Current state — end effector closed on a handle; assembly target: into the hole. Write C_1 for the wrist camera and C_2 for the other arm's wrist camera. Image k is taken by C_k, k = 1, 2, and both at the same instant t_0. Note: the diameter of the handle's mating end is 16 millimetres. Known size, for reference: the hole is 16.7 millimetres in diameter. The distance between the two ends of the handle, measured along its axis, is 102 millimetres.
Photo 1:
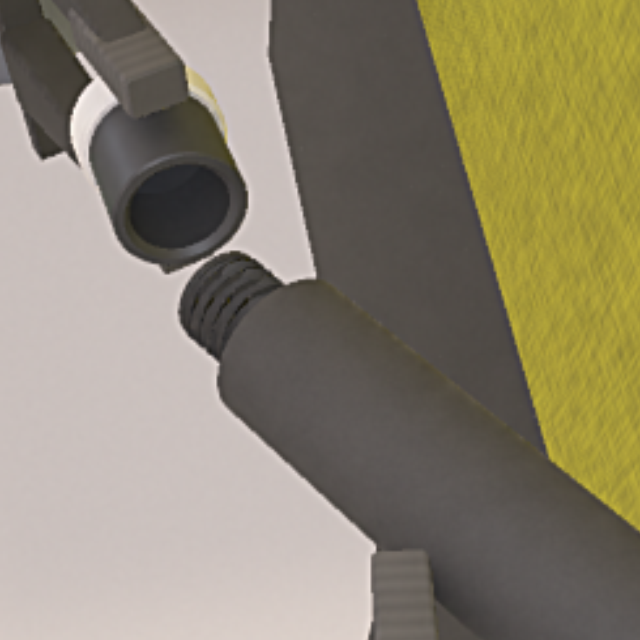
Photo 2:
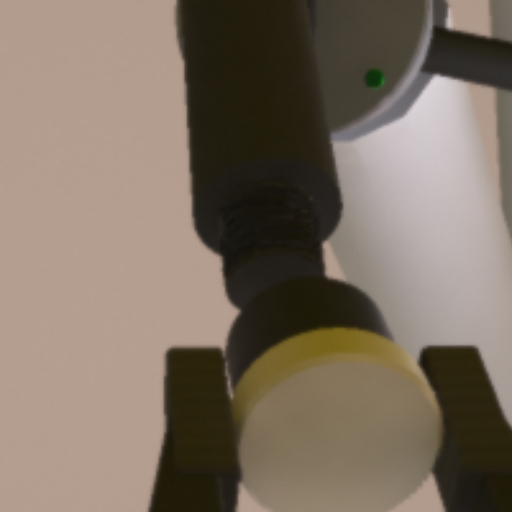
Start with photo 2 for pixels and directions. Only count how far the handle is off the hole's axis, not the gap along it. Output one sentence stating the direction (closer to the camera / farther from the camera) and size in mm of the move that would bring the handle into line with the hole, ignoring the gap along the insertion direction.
Move it 1.1 mm farther from the camera.

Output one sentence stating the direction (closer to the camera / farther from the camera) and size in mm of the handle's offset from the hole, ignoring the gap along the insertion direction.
The handle is 1.1 mm closer to the camera.

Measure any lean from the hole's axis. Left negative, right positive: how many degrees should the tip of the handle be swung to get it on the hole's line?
8°

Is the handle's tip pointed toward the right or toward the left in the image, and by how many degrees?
Toward the left, 8°

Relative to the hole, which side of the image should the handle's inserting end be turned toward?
Right

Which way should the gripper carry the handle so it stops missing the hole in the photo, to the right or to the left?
It should carry it to the right.

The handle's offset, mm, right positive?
-1.5 mm

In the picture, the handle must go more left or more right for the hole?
More right

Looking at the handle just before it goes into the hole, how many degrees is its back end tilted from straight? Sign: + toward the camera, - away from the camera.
+20°

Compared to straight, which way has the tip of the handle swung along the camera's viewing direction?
Away from the camera
